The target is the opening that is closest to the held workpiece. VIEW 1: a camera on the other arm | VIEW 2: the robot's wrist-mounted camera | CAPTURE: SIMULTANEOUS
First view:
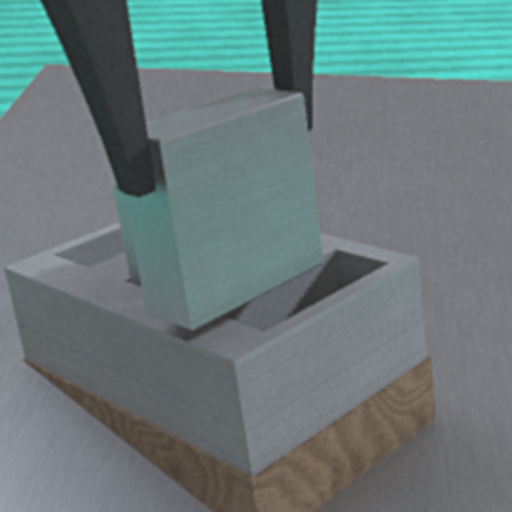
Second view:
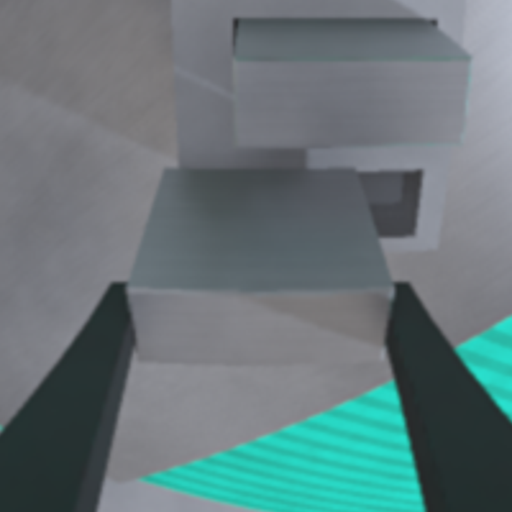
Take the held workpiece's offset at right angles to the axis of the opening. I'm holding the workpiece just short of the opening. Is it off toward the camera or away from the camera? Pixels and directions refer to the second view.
It's off toward the camera.
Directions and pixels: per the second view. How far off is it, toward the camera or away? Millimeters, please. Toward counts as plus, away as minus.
+8.2 mm
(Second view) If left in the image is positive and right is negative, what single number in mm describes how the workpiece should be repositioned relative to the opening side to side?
-18.7 mm
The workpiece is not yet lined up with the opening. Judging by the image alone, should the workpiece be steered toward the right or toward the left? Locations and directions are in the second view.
Toward the right
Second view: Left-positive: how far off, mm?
18.7 mm
